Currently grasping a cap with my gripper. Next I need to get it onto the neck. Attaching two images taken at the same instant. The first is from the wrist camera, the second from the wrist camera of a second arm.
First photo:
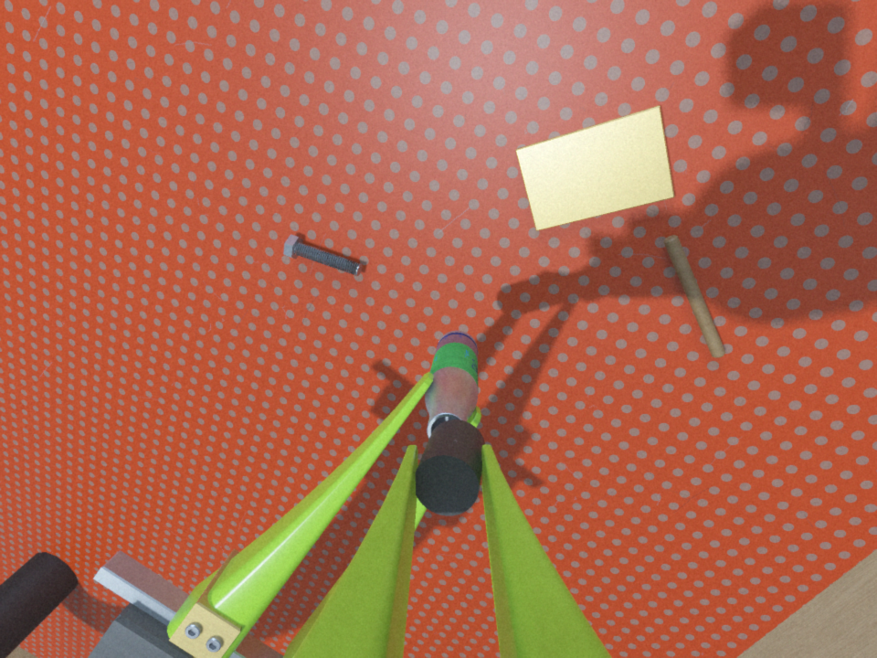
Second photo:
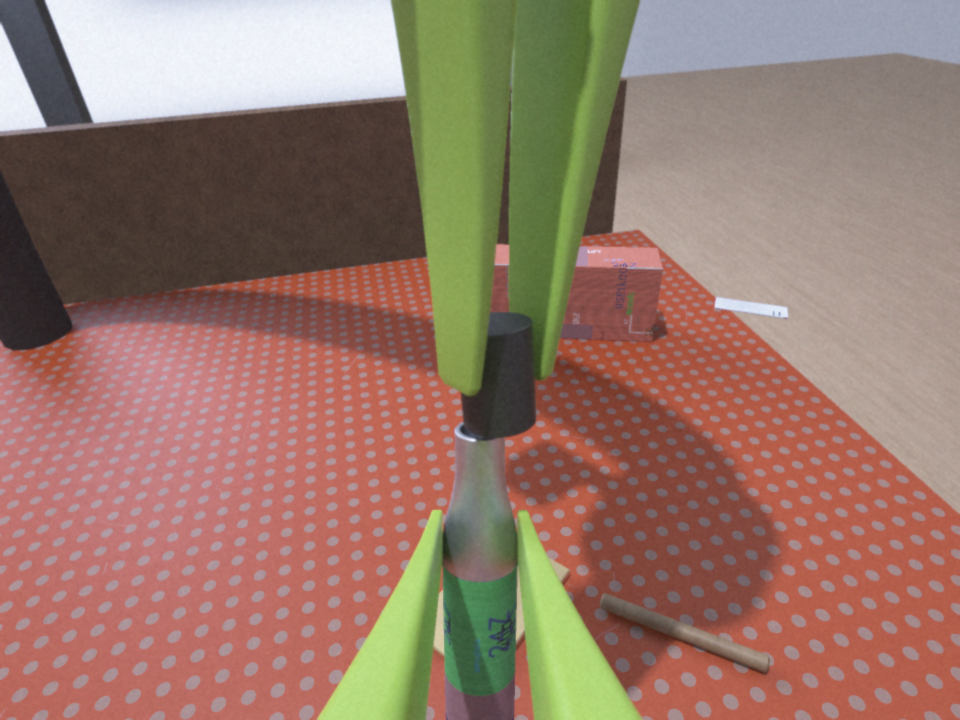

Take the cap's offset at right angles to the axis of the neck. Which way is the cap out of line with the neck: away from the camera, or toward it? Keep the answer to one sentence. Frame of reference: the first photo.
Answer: It is out of line away from the camera.
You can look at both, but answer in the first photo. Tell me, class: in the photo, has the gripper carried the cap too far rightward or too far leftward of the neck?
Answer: It has carried it too far rightward.
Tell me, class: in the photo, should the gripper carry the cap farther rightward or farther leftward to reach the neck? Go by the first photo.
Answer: It should carry it farther leftward.
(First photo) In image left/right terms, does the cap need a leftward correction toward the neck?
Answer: Yes
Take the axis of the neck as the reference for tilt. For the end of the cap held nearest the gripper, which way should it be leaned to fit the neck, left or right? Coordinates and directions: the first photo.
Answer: right
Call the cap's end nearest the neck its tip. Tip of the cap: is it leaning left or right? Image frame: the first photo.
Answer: Right.
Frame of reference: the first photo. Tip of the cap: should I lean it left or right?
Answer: Left.
